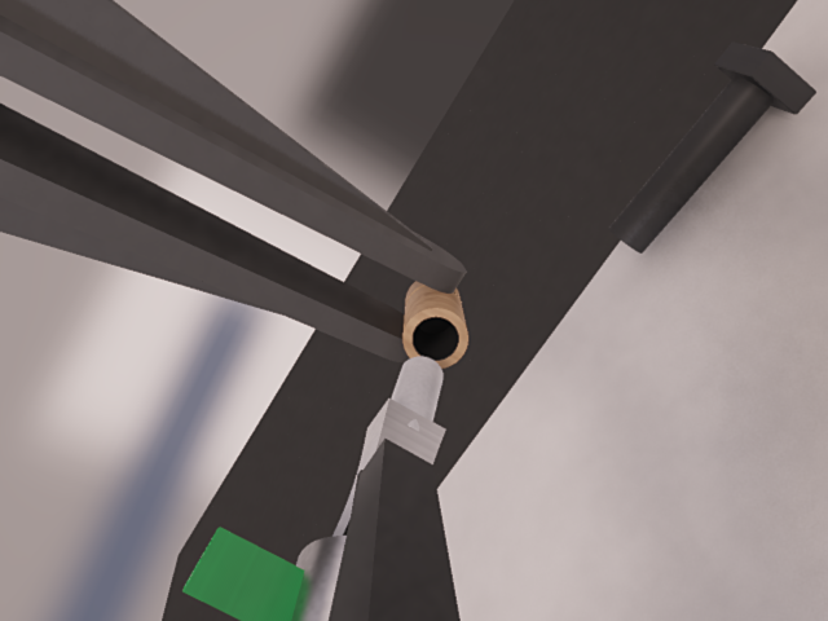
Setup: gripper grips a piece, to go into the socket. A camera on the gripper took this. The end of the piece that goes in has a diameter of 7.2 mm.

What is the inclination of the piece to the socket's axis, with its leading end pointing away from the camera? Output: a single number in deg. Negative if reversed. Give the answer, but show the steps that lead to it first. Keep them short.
If it were straight, the piece would be seen about 24° from end-on
It's seen about 38° from end-on
Its tail end leans 38 - 24 = 14° further from the camera, so its leading end points nearer to the camera
Answer: -14
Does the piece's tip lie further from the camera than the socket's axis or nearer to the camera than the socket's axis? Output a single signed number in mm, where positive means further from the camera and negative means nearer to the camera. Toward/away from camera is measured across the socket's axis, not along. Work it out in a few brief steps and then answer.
Leading end at (422, 373), socket at (435, 339)
Gap along the axis ≈ 6.8 mm
Pushed straight in, it lands at (422, 357)
Its miss has a component of 18.1 px further from the camera
Scale that way ≈ 5.21 px/mm
Offset = 18.1 / 5.21 = 3.5 mm
Answer: +3.5
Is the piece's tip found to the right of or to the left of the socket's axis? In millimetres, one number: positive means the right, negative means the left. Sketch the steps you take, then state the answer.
Leading end at (422, 373), socket at (435, 339)
Gap along the axis ≈ 6.8 mm
Pushed straight in, it lands at (422, 357)
Its miss has a component of 13.8 px to the left
Scale that way ≈ 5.59 px/mm
Offset = 13.8 / 5.59 = 2.5 mm
Answer: -2.5
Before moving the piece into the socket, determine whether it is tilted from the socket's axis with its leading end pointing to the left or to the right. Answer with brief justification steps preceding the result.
Leading end at (422, 373)
10 mm back along its center line: (411, 411)
If it were straight, that would be at (422, 399)
The difference has a component of 12.2 px to the left
At about 6.46 px/mm, that's 12.2 / 6.46 = 1.9 mm
Its tail end leans asin(1.9 / 10) = 11° that way, so its leading end points to the right
Answer: right
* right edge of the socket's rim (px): (458, 338)
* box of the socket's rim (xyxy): [412, 317, 458, 360]
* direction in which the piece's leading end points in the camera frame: [0.19, -0.51, 0.84]
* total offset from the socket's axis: 4.3 mm
